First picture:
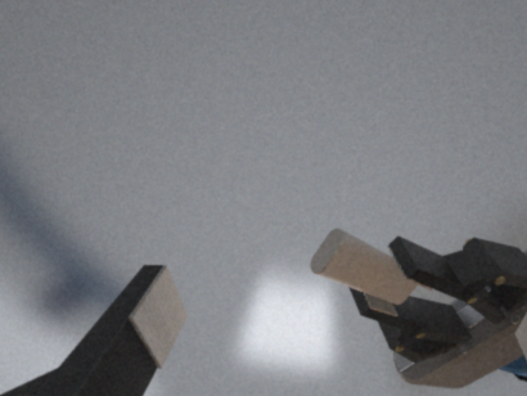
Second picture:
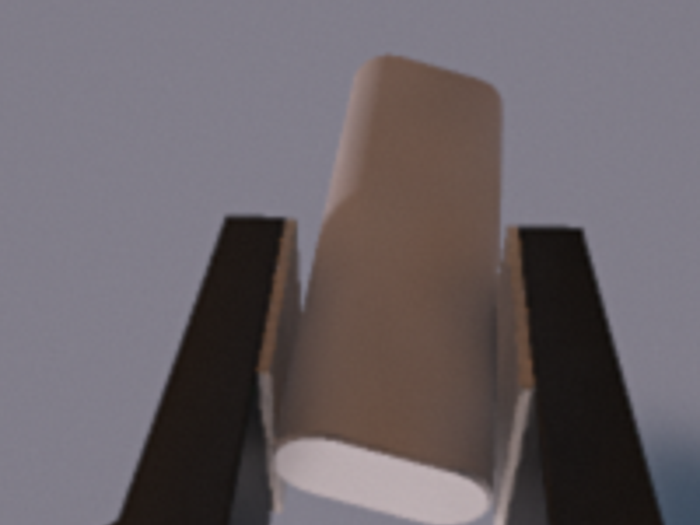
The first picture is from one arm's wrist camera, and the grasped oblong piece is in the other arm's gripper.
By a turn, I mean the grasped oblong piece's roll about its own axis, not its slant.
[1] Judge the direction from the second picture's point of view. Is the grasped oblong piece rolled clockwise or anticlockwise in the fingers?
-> Clockwise
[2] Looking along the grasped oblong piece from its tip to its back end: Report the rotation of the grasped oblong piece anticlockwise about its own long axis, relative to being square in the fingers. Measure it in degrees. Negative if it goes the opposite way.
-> 15
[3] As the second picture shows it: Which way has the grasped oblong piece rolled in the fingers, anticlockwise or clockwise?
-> Clockwise
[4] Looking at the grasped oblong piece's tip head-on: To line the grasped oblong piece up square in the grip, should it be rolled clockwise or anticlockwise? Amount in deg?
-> 15° clockwise
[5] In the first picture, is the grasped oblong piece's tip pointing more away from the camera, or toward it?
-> Toward
